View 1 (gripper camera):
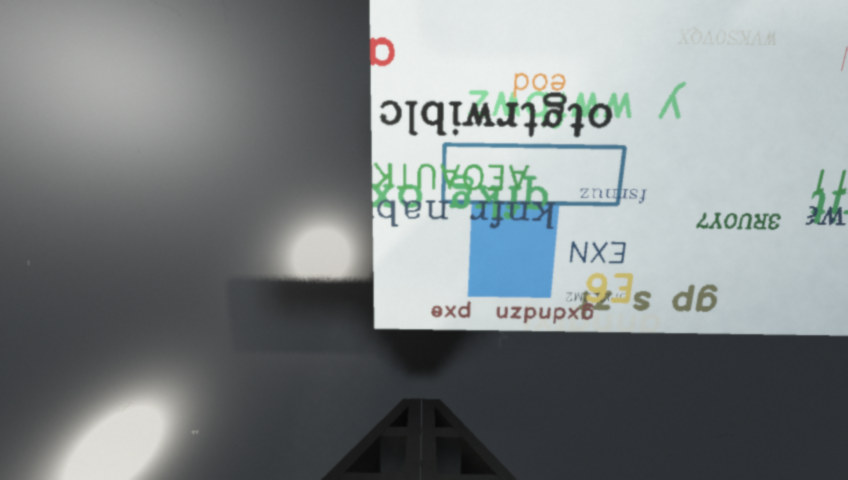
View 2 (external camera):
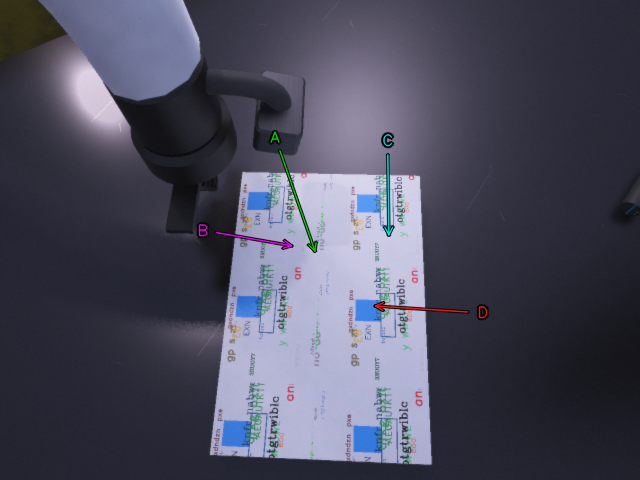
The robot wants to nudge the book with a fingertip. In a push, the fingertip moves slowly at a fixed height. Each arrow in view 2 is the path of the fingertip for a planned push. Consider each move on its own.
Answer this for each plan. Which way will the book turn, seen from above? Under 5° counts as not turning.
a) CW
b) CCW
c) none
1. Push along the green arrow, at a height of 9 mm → c
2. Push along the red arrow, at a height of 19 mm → c
